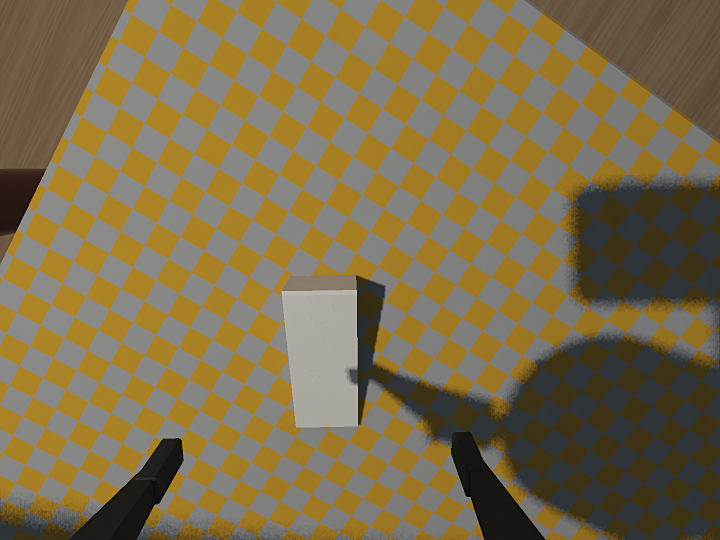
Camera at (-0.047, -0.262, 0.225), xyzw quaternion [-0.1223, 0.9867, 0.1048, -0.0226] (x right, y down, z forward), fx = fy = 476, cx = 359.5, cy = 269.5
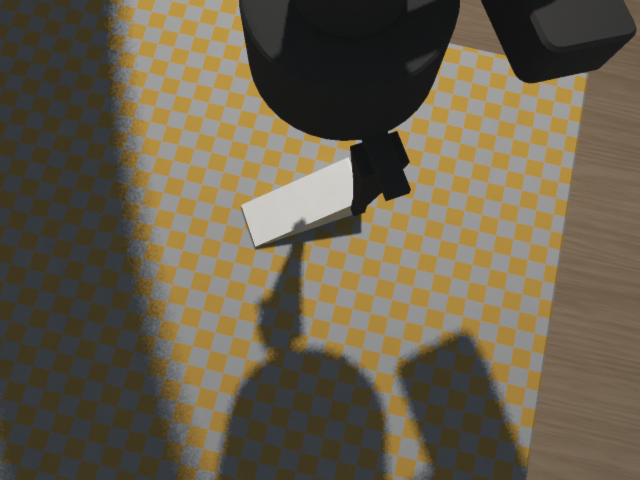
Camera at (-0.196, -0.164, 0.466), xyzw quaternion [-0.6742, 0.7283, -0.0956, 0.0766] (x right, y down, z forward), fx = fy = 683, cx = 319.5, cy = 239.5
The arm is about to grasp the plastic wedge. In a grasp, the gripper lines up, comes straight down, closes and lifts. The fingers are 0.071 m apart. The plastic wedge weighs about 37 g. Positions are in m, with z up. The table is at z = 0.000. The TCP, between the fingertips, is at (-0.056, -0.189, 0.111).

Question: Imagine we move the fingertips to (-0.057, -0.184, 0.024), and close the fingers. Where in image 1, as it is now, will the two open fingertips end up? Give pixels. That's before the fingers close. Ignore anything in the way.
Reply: (250, 347) and (409, 344)

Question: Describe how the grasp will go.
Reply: The fingers miss it, and close on air.

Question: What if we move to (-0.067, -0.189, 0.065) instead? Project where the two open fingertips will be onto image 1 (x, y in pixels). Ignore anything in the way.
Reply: (257, 380) and (452, 376)

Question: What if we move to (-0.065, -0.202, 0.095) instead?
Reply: (240, 384) and (480, 379)

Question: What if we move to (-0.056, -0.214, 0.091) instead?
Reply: (221, 336) and (460, 332)

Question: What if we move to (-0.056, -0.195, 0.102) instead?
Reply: (198, 411) and (450, 406)

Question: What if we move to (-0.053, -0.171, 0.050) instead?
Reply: (219, 396) and (397, 393)
